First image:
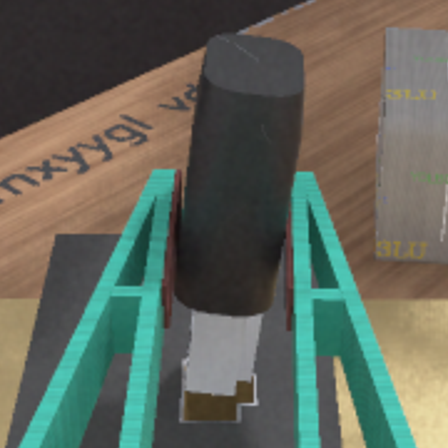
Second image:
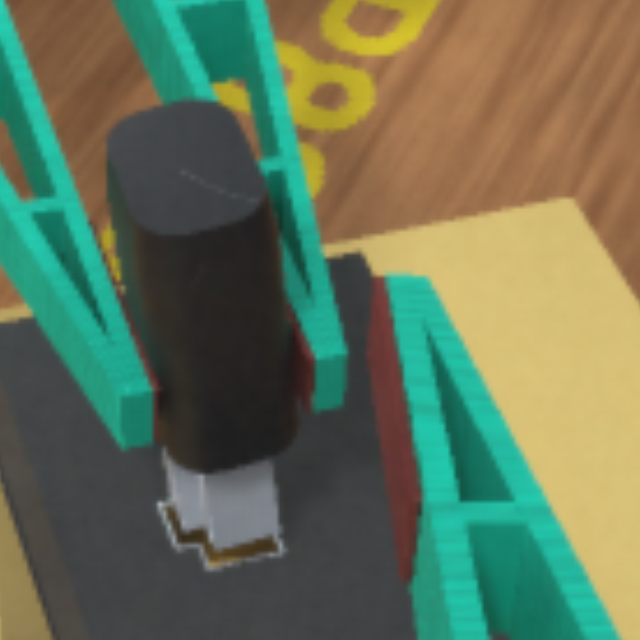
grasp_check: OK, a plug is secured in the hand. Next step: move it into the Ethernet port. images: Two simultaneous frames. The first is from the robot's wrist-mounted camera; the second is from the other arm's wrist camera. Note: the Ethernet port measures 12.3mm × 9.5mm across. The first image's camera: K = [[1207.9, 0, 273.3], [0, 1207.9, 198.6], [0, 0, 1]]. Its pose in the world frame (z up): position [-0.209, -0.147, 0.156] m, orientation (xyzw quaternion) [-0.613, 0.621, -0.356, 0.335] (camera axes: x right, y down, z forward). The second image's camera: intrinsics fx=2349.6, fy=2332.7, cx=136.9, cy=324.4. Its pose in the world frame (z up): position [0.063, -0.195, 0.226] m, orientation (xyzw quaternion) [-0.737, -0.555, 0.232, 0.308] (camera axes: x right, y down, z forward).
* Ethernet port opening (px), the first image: (211,390)
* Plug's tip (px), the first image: (211,367)
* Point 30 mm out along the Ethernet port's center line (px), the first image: (209,203)
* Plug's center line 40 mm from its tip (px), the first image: (248,106)
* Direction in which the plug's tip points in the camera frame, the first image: [-0.14, 0.85, 0.51]
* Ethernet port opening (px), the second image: (226,513)
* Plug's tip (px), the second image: (230,499)
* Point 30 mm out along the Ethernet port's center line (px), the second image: (235,298)
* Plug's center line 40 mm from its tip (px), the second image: (191,212)
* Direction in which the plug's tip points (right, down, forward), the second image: [0.11, 0.68, 0.73]
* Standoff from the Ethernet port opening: 3.2 mm
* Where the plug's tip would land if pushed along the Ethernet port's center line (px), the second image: (229,521)
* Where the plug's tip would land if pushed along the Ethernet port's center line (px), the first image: (211,385)

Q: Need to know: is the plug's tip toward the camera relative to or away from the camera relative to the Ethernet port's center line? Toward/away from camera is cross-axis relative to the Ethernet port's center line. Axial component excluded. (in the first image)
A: Away

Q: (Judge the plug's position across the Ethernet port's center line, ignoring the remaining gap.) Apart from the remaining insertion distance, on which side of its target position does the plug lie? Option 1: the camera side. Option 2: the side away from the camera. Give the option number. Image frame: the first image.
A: 2
